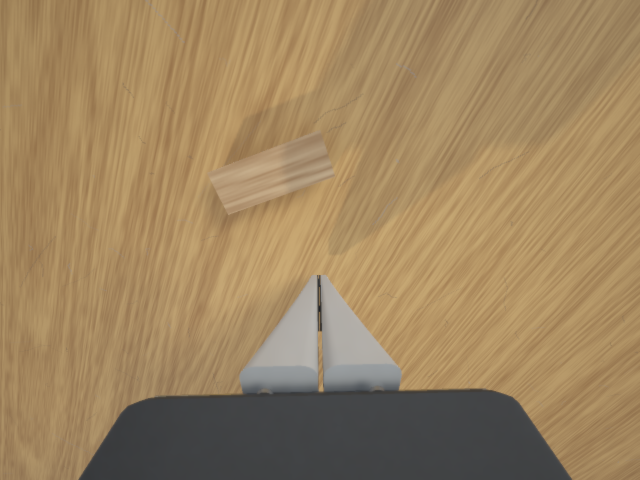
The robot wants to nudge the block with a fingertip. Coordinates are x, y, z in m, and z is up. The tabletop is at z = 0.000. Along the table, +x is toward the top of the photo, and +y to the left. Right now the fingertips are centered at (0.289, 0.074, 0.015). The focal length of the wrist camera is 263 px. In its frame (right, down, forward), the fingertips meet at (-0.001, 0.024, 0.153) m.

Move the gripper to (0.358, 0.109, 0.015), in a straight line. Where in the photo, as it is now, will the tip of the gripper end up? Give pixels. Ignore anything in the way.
(246, 157)

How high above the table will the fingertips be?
0.015 m

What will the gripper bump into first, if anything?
The block

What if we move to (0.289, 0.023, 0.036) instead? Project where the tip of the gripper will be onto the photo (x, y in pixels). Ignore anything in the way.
(419, 302)
